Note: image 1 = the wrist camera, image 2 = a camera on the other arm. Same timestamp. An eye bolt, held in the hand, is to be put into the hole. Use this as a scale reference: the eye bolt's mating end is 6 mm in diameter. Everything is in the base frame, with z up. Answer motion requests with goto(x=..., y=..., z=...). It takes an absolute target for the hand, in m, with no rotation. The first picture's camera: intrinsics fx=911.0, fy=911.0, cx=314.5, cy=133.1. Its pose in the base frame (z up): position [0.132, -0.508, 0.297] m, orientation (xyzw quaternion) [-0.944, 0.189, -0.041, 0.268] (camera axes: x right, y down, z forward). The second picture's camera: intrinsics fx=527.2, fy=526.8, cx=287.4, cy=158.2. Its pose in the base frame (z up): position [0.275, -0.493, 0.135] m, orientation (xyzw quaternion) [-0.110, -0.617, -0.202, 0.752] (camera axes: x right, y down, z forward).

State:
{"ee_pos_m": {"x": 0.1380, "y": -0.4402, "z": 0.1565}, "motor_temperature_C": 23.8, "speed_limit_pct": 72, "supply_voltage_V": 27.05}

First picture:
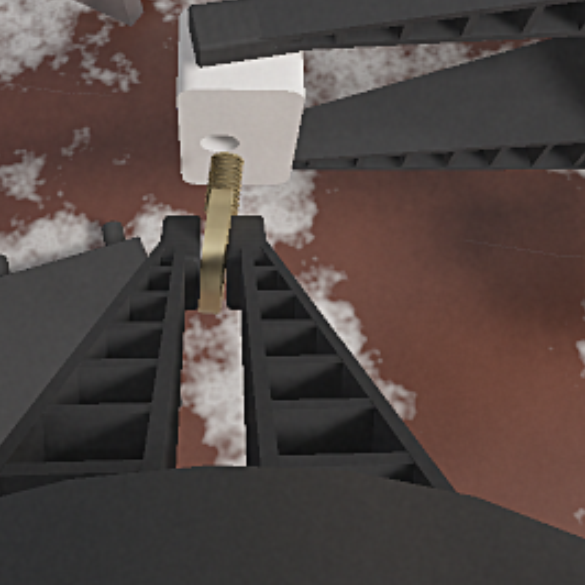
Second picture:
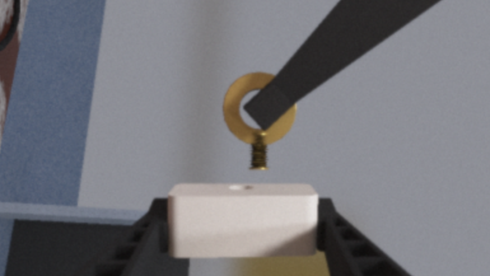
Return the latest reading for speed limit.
72%
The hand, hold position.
goto(x=0.1380, y=-0.4402, z=0.1565)
